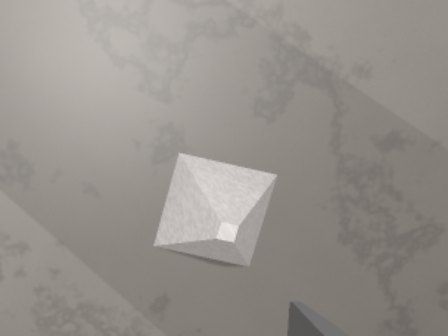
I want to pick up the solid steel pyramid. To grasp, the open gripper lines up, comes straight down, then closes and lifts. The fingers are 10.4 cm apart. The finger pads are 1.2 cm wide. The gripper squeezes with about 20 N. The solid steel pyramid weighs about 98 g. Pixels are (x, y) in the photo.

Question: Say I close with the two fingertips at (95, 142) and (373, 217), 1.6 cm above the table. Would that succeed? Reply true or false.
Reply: false
